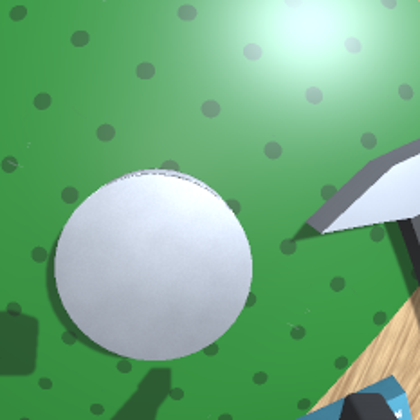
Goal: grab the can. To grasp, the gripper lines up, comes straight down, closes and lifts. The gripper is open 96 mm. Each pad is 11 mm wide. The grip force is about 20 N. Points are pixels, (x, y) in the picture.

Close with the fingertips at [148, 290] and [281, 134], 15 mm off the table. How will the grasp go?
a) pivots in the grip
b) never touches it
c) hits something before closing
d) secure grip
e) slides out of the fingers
c
